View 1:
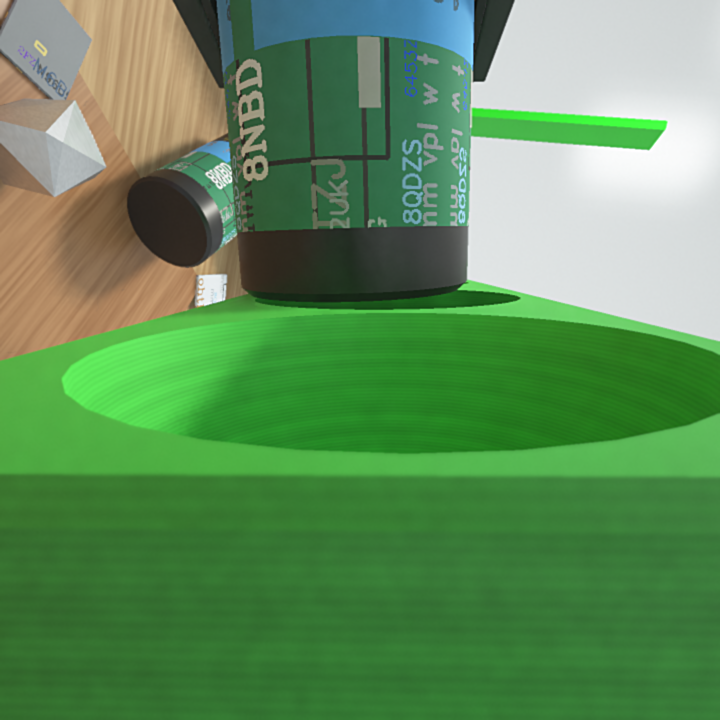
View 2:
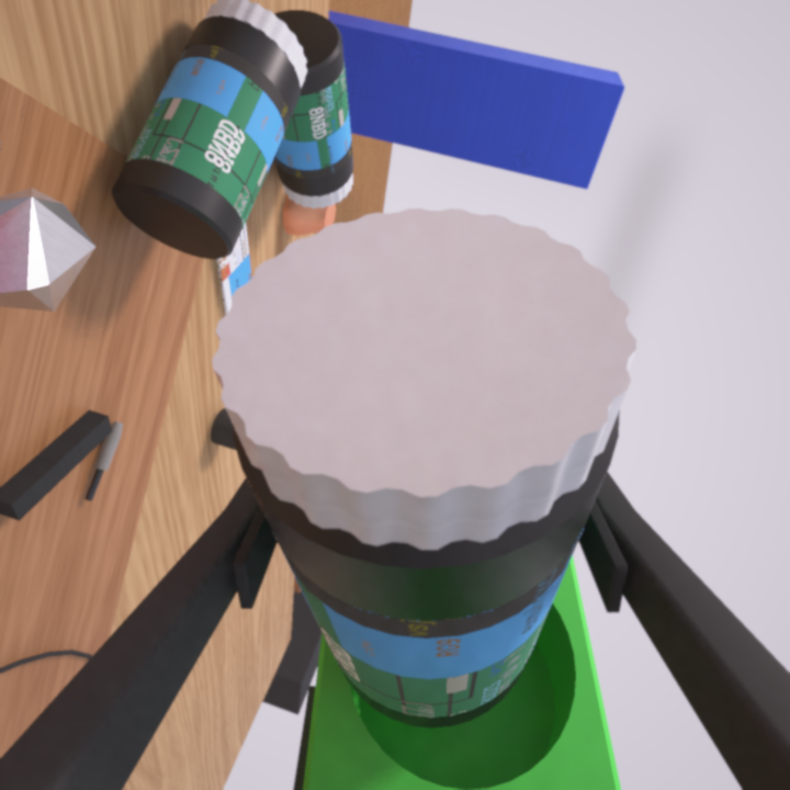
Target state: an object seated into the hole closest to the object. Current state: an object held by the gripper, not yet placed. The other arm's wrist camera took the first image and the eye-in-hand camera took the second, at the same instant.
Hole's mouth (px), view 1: (386, 296)
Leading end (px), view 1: (354, 289)
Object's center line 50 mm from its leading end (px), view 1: (348, 76)
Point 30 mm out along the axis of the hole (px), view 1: (385, 165)
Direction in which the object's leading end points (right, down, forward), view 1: [0.03, 0.97, 0.24]
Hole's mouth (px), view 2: (459, 651)
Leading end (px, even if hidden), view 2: (430, 613)
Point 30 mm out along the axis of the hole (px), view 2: (464, 608)
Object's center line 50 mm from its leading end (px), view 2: (427, 532)
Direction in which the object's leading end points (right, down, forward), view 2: [0.06, 0.66, 0.75]
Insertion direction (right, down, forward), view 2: [0.04, 0.69, 0.73]
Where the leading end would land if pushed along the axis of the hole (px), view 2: (430, 615)
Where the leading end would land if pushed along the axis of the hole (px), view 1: (354, 294)
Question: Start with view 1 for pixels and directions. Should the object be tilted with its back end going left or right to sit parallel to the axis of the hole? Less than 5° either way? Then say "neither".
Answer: neither
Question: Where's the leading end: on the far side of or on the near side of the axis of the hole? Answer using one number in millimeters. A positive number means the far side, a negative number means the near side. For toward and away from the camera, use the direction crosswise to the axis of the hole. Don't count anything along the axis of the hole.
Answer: 10.0
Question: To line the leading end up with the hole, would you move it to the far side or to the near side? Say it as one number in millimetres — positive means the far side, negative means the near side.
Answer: -10.0
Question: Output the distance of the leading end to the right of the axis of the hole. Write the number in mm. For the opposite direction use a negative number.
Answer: -7.8
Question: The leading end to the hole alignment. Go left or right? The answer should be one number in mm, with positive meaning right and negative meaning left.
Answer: 7.8
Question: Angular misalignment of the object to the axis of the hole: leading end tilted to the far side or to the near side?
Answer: Far side
